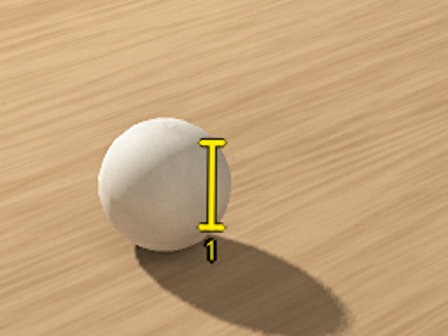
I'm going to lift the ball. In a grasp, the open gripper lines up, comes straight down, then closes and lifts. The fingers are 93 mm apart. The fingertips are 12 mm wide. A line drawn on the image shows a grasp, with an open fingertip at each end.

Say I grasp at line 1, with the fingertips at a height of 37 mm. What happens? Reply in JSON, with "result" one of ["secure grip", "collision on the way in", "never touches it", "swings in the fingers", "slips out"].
{"result": "slips out"}
